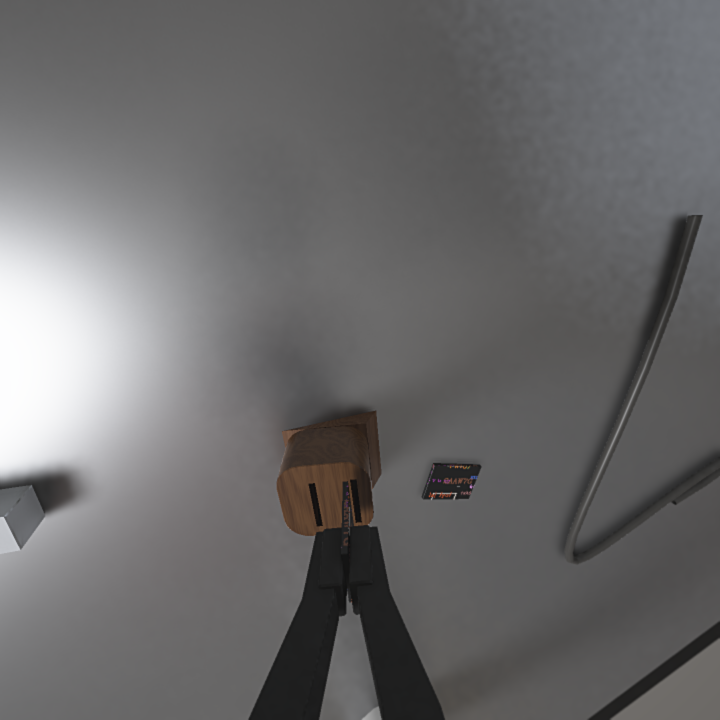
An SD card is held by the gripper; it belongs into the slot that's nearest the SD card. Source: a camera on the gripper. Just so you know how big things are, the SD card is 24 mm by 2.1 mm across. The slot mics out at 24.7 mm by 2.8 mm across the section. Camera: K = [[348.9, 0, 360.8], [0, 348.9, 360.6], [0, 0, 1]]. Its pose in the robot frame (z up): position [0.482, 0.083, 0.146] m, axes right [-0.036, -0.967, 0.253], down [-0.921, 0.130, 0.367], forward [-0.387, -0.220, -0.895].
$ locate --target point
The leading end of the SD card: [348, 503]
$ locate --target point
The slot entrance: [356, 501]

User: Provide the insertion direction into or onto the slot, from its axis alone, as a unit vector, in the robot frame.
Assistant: [0.01, -0.22, -0.98]

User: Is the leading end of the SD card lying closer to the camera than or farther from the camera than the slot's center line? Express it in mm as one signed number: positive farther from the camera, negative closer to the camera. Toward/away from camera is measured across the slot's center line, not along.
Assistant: -4.7

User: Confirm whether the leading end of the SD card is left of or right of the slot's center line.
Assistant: Left

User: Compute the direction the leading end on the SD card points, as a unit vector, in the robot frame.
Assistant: [0.01, -0.22, -0.97]

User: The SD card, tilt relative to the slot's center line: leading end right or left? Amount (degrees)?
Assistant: 0°
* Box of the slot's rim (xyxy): [349, 479, 361, 522]
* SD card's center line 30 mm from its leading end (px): [348, 573]
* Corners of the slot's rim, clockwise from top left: [349, 479], [356, 479], [361, 522], [355, 522]
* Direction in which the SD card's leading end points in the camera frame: [-0.03, -0.40, 0.92]
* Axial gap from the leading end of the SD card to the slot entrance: 5.6 mm
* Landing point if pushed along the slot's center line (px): [348, 493]
